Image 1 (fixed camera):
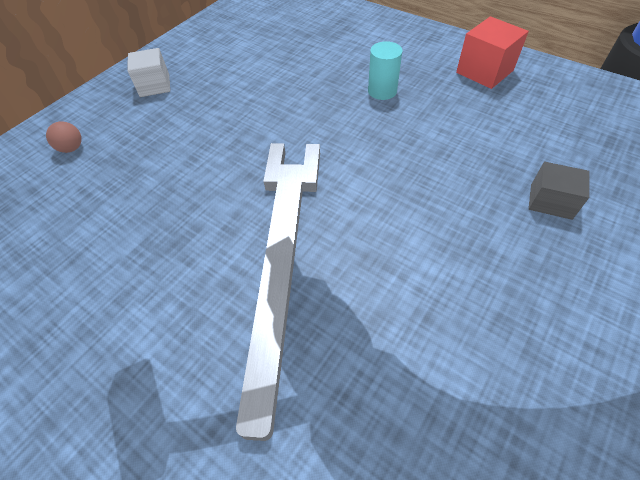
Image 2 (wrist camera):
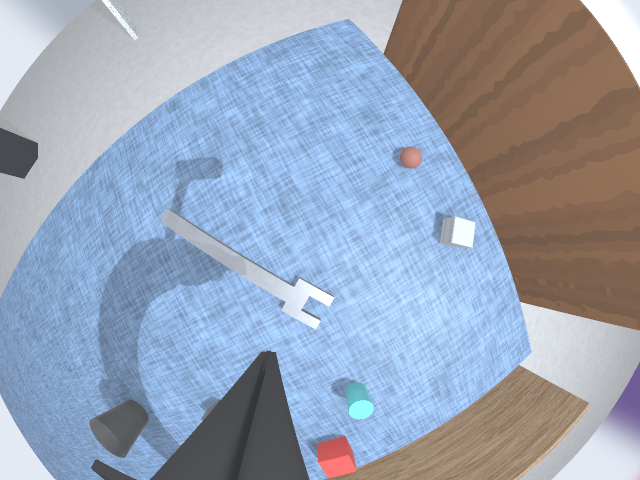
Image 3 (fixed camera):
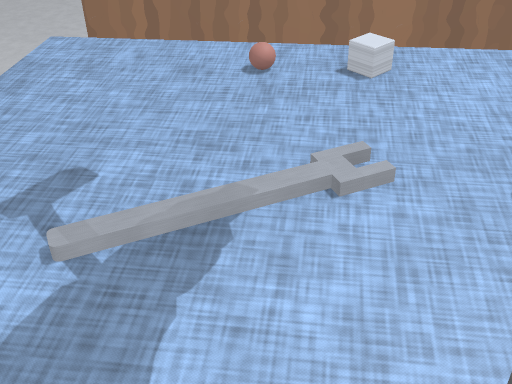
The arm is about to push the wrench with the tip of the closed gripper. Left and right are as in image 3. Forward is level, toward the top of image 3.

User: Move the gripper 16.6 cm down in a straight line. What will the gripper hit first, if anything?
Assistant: Nothing
